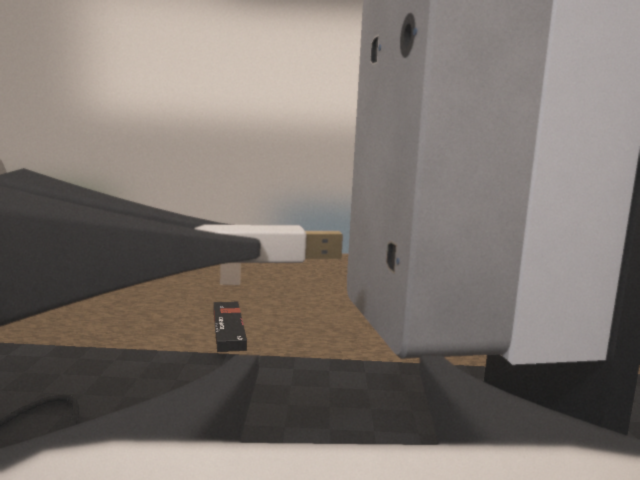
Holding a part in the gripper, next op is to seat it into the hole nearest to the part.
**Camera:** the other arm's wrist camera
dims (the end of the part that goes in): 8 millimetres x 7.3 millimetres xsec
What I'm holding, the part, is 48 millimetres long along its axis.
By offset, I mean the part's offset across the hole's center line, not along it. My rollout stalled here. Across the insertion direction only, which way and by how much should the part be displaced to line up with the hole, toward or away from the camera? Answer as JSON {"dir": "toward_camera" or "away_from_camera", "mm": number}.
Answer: {"dir": "toward_camera", "mm": 4}
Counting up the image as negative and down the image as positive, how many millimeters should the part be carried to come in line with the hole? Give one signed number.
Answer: +4 mm
